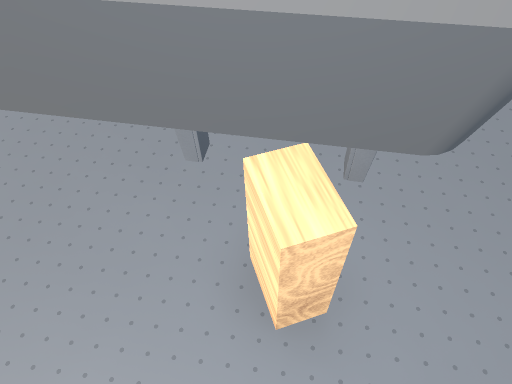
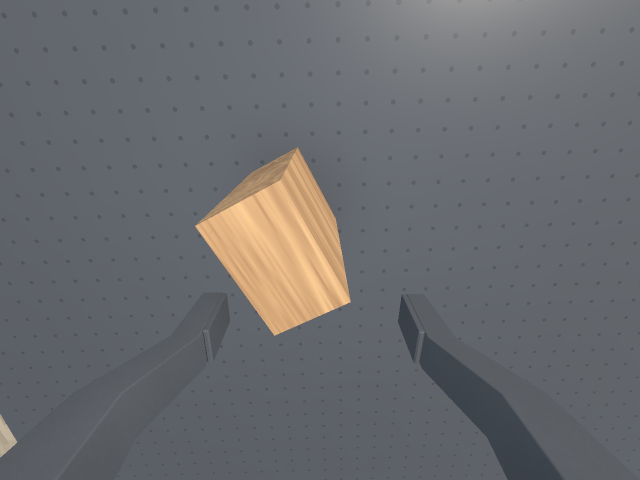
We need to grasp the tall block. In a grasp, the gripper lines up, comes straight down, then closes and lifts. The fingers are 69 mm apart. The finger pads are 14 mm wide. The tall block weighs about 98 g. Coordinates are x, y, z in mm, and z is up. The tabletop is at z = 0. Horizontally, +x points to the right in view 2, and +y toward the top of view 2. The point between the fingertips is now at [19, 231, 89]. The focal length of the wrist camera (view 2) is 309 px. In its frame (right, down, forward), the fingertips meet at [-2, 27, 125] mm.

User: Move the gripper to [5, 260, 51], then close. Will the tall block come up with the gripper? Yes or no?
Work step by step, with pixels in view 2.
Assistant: Open fingertips: [214, 209] and [358, 211]
Their height above the table: 51 mm
Way in: clear.
The fingers overlap it by 45 mm from their tips.
Width at the pads: 41 mm
Once gripped, the pads press on it about 15° from head-on.
Weight: about 98 g
Center of mass: [288, 221], 7 mm horizontally from the middle of where it's gripped
The pads can hold that.
Answer: Yes

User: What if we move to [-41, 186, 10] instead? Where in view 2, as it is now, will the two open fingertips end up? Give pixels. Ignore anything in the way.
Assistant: [179, 296] and [279, 297]

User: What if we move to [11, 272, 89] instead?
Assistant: [193, 209] and [388, 211]

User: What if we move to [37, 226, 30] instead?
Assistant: [288, 255] and [405, 256]

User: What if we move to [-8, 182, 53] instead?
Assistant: [208, 342] and [329, 343]

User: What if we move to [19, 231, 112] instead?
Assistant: [210, 347] and [416, 348]

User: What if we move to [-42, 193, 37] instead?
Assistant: [157, 311] and [271, 312]

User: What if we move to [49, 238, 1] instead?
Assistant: [309, 219] and [414, 220]

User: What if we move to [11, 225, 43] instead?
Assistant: [239, 268] and [364, 269]
